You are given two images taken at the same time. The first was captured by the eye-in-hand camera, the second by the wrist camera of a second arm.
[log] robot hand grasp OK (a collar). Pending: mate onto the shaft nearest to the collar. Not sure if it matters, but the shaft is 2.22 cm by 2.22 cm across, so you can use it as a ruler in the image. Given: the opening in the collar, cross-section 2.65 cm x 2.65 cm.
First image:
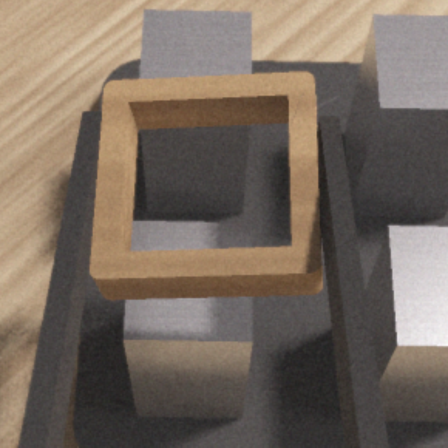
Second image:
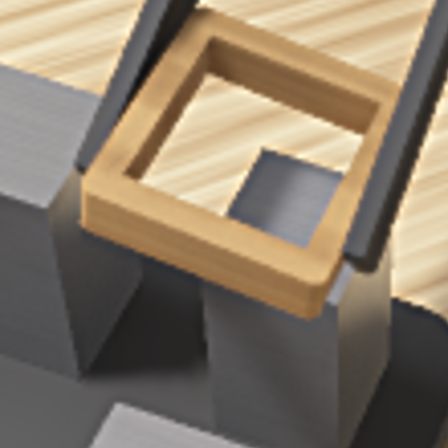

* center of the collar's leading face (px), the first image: (212, 196)
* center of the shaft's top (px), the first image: (189, 279)
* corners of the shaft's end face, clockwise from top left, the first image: (130, 220), (252, 223), (252, 342), (123, 339)
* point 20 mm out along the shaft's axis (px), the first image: (189, 233)
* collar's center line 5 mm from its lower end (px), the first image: (209, 183)
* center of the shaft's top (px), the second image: (298, 223)
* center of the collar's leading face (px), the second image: (251, 176)
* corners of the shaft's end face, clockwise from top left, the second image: (262, 147), (394, 189), (337, 305), (198, 259)
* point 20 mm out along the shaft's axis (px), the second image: (296, 143)
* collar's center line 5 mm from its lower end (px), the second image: (254, 156)
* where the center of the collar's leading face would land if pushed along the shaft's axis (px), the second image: (256, 252)
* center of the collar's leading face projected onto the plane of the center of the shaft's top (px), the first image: (211, 242)

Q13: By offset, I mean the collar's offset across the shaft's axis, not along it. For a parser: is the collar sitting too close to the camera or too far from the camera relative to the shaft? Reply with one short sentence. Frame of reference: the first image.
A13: It is too far from the camera.

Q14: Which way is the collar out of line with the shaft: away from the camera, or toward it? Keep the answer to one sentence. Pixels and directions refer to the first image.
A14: It is out of line away from the camera.

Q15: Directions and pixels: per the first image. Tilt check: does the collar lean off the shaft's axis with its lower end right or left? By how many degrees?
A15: right, 7 degrees

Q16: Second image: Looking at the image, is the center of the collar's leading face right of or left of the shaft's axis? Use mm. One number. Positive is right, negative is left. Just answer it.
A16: -6.5

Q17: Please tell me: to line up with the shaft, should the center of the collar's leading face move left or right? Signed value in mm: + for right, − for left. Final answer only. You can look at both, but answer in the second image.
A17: 6.5
